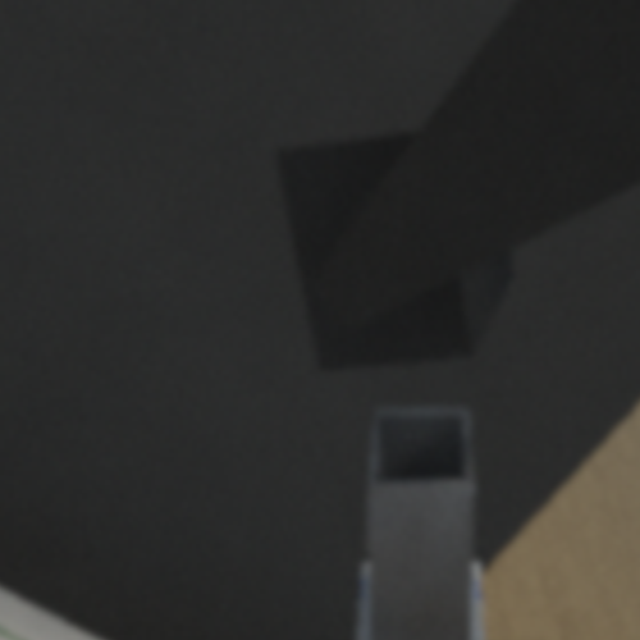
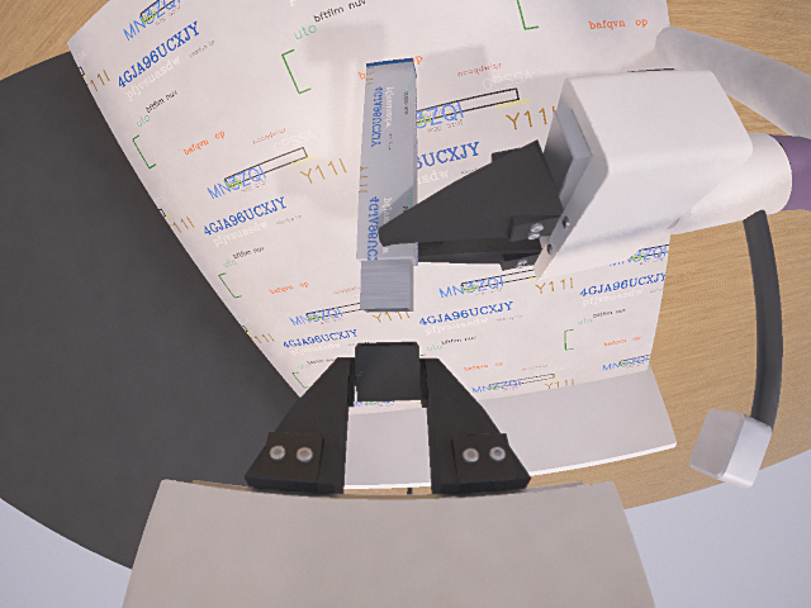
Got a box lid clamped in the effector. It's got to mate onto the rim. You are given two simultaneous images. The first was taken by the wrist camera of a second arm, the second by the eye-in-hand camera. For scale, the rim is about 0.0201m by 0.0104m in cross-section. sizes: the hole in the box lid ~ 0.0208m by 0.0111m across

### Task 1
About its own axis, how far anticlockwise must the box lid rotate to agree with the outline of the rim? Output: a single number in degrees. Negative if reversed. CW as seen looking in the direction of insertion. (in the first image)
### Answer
12.1
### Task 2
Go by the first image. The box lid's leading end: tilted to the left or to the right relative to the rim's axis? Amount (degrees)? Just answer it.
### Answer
10.3 degrees right
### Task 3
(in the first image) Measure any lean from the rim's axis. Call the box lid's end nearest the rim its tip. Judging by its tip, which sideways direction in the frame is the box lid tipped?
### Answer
Right
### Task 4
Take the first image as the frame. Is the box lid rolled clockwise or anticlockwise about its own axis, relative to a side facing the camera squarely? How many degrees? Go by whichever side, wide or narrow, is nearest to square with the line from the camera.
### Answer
15.4 degrees clockwise
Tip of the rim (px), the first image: x=421, y=445
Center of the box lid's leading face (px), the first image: x=423, y=321
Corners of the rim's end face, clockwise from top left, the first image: x=375, y=409, x=469, y=410, x=474, y=485, x=368, y=484
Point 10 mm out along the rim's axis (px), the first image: x=422, y=354
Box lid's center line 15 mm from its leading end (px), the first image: x=397, y=177
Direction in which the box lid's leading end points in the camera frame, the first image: [0.15, 0.90, 0.40]
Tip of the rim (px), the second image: x=387, y=310
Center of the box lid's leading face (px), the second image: x=387, y=343
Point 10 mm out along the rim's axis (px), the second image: x=387, y=334
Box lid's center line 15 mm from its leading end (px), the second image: x=388, y=380
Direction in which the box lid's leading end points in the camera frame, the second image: [-0.02, -1.00, -0.01]
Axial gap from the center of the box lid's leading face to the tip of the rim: 13.6 mm
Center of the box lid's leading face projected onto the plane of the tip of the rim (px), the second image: x=387, y=310
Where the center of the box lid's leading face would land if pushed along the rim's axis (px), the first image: x=421, y=445
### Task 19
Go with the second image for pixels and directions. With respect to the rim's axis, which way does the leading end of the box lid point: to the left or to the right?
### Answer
Left
